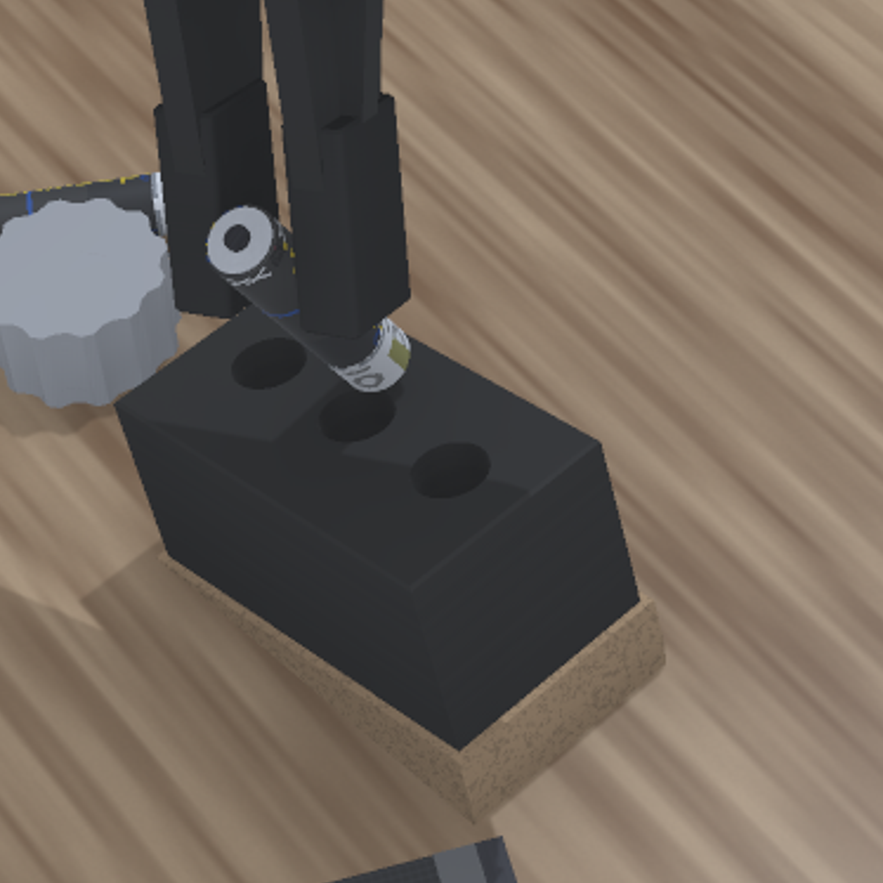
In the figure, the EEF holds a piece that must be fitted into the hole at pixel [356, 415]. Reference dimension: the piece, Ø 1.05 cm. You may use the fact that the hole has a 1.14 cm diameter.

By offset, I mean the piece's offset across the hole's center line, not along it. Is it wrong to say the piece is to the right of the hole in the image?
No
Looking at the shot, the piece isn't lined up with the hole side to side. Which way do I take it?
Left
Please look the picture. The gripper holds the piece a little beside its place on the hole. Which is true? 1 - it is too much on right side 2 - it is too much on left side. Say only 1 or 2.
1
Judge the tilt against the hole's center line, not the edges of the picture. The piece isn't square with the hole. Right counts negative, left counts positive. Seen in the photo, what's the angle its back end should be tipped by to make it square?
-17.3°
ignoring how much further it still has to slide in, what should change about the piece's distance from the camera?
make it closer
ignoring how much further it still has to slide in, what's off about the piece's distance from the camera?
it's too far
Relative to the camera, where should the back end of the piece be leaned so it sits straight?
Away from the camera
